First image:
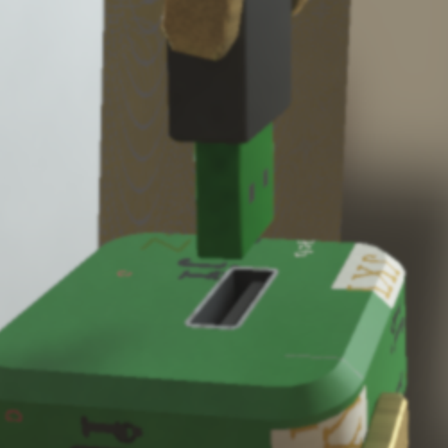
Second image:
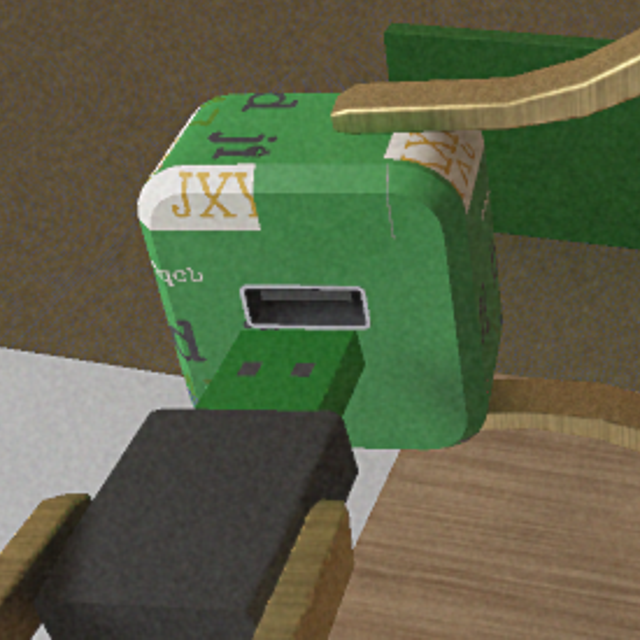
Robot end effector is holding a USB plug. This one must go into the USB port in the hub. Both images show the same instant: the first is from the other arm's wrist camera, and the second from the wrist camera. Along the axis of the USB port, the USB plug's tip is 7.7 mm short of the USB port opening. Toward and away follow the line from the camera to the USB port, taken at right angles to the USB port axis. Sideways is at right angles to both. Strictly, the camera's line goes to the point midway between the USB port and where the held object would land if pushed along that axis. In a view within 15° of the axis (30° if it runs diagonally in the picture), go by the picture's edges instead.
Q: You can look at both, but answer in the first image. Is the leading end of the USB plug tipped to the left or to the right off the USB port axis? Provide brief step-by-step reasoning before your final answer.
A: Leading end at (237, 238)
10 mm back along its center line: (236, 142)
If it were straight, that would be at (231, 144)
The difference has a component of 5.1 px to the right
At about 10.43 px/mm, that's 5.1 / 10.43 = 0.5 mm
Its back end leans asin(0.5 / 10) = 3° that way, so its leading end points to the left
Final answer: left

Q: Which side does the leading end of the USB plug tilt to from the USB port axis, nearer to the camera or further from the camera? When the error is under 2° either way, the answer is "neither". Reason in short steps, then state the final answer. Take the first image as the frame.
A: Leading end at (237, 238)
10 mm back along its center line: (236, 142)
If it were straight, that would be at (231, 144)
The difference has a component of 2.1 px further from the camera
At about 3.08 px/mm, that's 2.1 / 3.08 = 0.7 mm
Its back end leans asin(0.7 / 10) = 4° that way, so its leading end points nearer to the camera
Final answer: nearer

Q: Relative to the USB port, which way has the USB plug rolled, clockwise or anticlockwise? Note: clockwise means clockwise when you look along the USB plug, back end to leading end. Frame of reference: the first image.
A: anticlockwise

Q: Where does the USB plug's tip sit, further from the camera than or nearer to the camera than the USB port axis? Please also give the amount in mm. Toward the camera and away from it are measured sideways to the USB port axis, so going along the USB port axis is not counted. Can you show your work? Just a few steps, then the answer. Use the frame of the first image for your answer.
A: The first image: leading end at (237, 238), USB port at (234, 296)
The second image: leading end at (303, 346), USB port at (305, 307)
Let g be the gap along the axis, d the offset away from the first image's camera, and s the offset to the right in the first image
s ≈ 0.7 mm
In the first image it looks 5.6 mm out along the axis: 0.89 g + 0.45 d = 5.6
In the second image it looks 1.3 mm across the axis (right is positive): -0.66 d - 0.75 s = 1.3
Solving: g = 7.7 mm, d = -2.8 mm
Final answer: nearer, 2.8 mm

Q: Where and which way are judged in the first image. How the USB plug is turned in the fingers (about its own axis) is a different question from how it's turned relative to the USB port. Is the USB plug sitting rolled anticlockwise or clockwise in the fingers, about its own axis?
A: anticlockwise
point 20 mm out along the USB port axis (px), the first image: (222, 115)
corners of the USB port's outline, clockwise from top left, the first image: (233, 268), (275, 270), (235, 327), (187, 324)
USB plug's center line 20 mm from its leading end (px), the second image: (217, 510)
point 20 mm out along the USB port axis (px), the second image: (244, 456)
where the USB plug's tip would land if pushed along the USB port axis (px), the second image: (324, 294)
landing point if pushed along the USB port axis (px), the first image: (241, 307)
